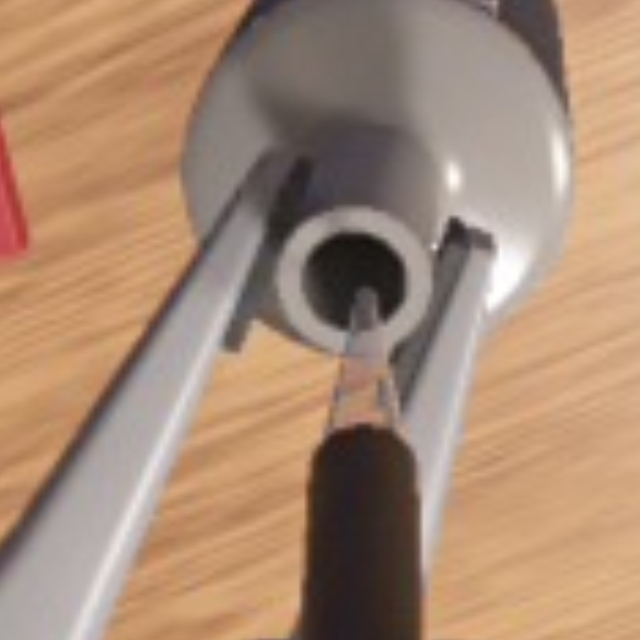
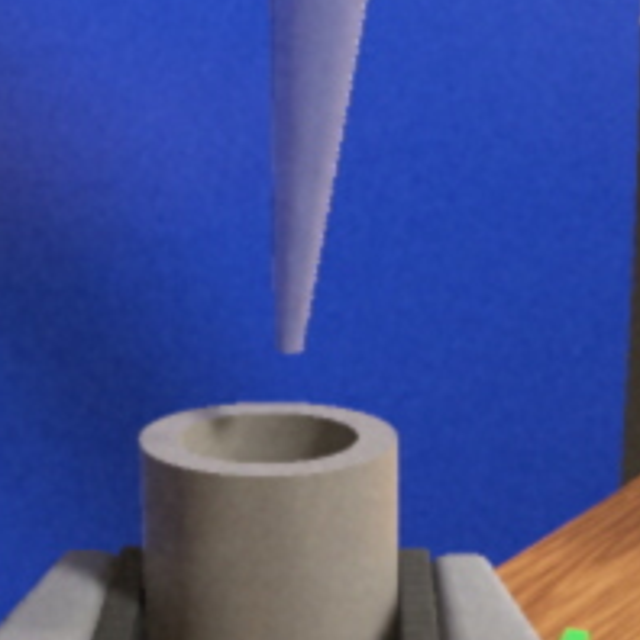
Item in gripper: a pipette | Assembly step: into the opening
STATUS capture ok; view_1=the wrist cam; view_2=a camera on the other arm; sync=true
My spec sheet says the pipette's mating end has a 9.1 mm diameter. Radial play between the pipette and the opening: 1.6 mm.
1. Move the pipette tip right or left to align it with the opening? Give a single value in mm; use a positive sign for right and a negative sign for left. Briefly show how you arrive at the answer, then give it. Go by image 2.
Tip at (288, 348), opening at (268, 436)
Gap along the axis ≈ 6.1 mm
Pushed straight in, it lands at (289, 433)
Its miss has a component of 21.1 px right
Scale that way ≈ 14.7 px/mm
Offset = 21.1 / 14.7 = 1.4 mm
Answer: -1.4

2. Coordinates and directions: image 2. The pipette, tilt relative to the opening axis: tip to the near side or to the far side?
Far side

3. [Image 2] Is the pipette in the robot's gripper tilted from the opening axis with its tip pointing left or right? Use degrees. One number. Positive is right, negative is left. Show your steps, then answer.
Tip at (288, 348)
20 mm back along its center line: (312, 62)
If it were straight, that would be at (285, 58)
The difference has a component of 26.9 px right
At about 15.09 px/mm, that's 26.9 / 15.09 = 1.8 mm
Its rear end leans asin(1.8 / 20) = 5° that way, so its tip points left
Answer: -5
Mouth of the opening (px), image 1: (354, 281)
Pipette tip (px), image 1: (365, 295)
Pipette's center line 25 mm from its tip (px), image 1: (364, 397)
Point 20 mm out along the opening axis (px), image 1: (341, 338)
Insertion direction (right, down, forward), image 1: [0.06, -0.27, 0.96]
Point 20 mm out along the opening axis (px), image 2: (264, 150)
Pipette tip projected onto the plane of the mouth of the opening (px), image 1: (368, 279)

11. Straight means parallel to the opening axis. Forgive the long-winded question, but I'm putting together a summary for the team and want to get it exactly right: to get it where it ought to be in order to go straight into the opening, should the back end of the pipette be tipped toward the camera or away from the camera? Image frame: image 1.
Toward
